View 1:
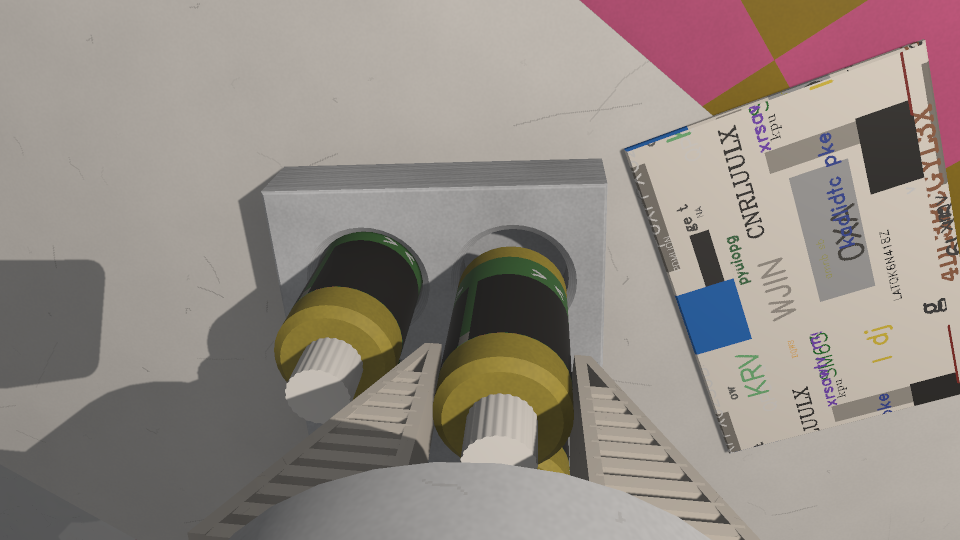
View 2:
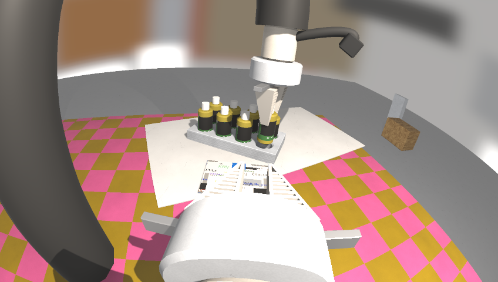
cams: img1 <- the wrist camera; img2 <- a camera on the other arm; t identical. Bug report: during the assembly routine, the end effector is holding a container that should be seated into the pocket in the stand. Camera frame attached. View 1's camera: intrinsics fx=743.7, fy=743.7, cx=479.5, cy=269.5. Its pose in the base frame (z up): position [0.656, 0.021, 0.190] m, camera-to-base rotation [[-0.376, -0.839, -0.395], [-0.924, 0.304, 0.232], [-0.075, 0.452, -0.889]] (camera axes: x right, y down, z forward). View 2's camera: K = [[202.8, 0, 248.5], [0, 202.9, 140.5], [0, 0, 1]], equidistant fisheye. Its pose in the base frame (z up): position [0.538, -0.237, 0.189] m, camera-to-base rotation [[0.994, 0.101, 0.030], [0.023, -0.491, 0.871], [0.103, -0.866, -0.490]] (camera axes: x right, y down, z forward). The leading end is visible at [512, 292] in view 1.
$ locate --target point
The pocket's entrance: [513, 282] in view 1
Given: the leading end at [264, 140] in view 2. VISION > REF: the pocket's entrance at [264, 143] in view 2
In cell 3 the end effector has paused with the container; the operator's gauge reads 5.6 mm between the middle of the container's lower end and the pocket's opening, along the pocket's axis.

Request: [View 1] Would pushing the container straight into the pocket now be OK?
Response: Yes. It's lined up and straight, so guide it straight in.
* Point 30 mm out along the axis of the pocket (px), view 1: [508, 345]
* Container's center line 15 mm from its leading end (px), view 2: [266, 133]
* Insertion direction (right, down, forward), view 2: [-0.10, 0.87, 0.49]
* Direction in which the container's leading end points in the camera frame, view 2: [-0.10, 0.87, 0.49]
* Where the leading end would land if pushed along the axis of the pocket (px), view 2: [264, 143]
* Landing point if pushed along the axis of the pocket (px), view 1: [512, 281]
